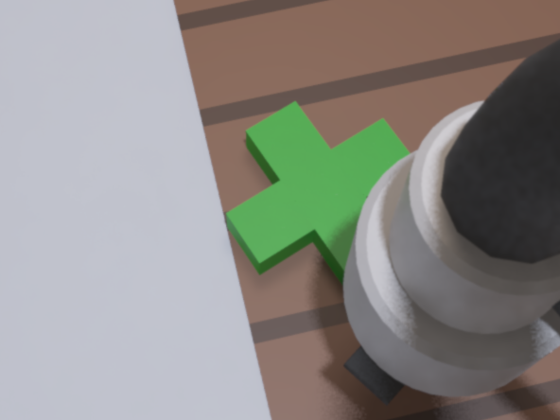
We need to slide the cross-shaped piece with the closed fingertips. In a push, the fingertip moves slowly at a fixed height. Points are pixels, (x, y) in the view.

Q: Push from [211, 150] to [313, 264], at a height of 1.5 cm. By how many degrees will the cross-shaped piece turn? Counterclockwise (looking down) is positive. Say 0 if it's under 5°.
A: 48
